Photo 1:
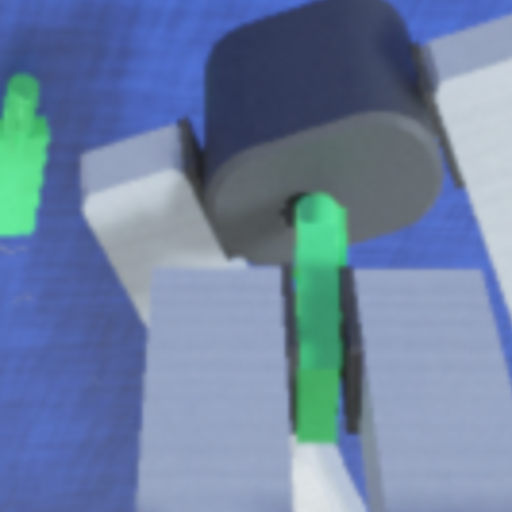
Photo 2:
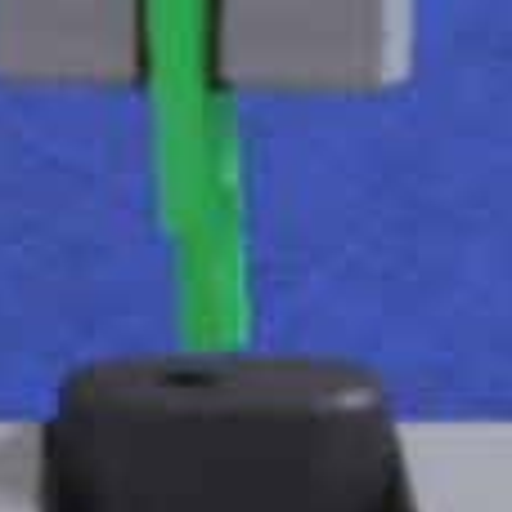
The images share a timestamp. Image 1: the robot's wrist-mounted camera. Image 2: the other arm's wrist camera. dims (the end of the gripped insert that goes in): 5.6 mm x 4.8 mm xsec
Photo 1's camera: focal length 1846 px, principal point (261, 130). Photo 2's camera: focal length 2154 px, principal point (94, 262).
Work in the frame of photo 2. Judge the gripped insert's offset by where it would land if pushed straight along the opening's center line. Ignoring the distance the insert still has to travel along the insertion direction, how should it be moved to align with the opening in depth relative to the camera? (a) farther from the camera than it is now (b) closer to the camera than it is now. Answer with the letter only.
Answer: b
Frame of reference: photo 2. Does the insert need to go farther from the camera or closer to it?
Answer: Closer to the camera, by 1.2 mm.
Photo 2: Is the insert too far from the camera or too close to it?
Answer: Too far from the camera, by 1.2 mm.
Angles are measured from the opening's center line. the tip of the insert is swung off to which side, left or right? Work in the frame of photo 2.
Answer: right
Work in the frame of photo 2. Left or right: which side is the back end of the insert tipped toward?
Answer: Left
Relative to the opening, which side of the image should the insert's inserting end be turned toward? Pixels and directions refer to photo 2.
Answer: Left
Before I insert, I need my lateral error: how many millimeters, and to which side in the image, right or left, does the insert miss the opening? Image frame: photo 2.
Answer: 1.8 mm, right
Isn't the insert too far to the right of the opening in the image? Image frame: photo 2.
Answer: Yes
